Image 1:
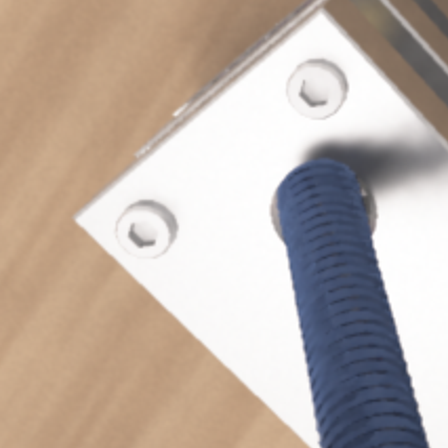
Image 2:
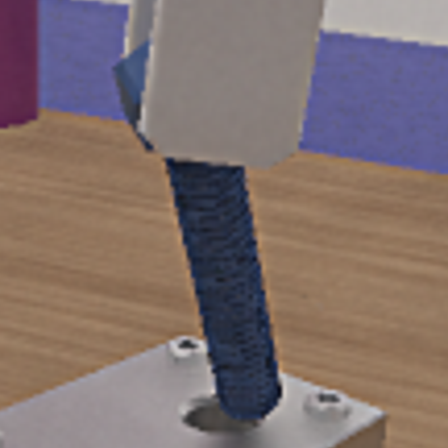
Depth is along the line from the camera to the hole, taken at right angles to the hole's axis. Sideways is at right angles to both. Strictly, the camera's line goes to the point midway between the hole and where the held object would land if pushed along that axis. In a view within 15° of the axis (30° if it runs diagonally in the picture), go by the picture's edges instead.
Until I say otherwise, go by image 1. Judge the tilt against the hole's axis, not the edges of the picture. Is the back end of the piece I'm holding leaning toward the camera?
No.
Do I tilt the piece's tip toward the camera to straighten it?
No.
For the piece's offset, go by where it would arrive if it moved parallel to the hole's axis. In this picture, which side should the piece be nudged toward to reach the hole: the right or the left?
It should be nudged toward the right.
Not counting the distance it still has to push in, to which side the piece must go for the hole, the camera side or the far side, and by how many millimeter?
To the far side, 3.1 mm.
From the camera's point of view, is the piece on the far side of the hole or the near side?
The near side
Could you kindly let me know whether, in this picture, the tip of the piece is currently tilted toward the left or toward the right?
The tip is tilted toward the left.
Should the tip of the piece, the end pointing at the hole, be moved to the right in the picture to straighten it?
Yes
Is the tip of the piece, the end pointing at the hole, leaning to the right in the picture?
No
